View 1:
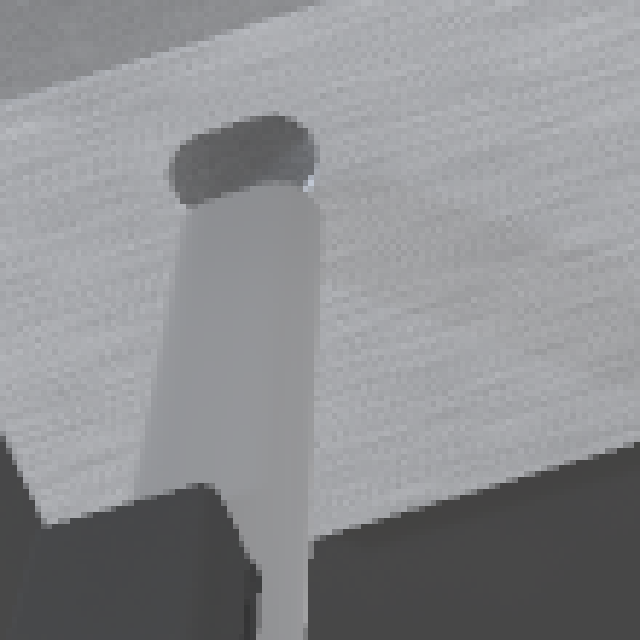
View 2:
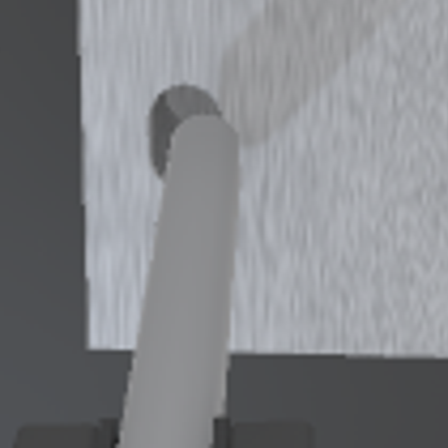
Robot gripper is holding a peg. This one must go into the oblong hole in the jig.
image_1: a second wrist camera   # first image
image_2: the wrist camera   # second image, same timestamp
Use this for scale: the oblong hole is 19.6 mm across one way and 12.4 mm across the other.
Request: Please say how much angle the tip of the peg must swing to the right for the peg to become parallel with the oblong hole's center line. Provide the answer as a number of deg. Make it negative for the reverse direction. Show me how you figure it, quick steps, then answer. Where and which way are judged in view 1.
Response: Tip at (251, 230)
50 mm back along its center line: (224, 462)
If it were straight, that would be at (279, 452)
The difference has a component of 55.5 px to the left
At about 9.62 px/mm, that's 55.5 / 9.62 = 5.8 mm
Its back end leans asin(5.8 / 50) = 7° that way, so its tip points to the right
So: -7
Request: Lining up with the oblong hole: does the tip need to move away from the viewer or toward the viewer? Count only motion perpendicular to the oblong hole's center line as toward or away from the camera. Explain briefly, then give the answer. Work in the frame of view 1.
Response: View 1: tip at (251, 230), oblong hole at (243, 168)
View 2: tip at (206, 162), oblong hole at (185, 137)
Let g be the gap along the axis, d the offset away from view 1's camera, and s the offset to the right in view 1
s ≈ 0.0 mm
In view 1 it looks 8.0 mm out along the axis: 0.43 g + 0.9 d = 8.0
In view 2 it looks 4.3 mm across the axis (right is positive): 1.0 d + 0.04 s = 4.3
Solving: g = 9.6 mm, d = 4.3 mm
So: toward
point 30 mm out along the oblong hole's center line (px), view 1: (257, 278)
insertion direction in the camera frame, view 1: [-0.10, -0.46, 0.88]
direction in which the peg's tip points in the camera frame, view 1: [0.01, -0.48, 0.88]
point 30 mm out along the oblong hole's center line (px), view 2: (173, 205)
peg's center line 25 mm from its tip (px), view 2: (196, 238)
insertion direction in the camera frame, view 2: [0.00, -0.38, 0.93]
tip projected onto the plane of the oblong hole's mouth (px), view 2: (208, 142)
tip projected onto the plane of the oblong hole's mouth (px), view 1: (246, 197)
